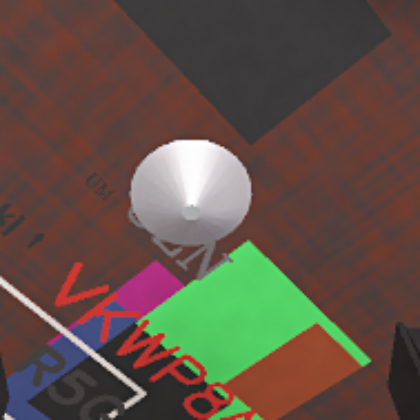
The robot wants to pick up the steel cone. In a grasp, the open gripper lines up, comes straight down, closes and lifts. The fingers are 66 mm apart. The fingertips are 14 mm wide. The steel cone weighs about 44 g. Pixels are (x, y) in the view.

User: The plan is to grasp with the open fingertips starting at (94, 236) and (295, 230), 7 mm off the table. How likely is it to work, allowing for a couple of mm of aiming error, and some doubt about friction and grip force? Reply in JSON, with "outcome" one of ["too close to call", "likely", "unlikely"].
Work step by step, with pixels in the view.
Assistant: Way in: clear.
The fingers overlap it by 4 mm from their tips.
They meet a corner or a slope.
That's too steep for friction to hold.
Answer: {"outcome": "unlikely"}
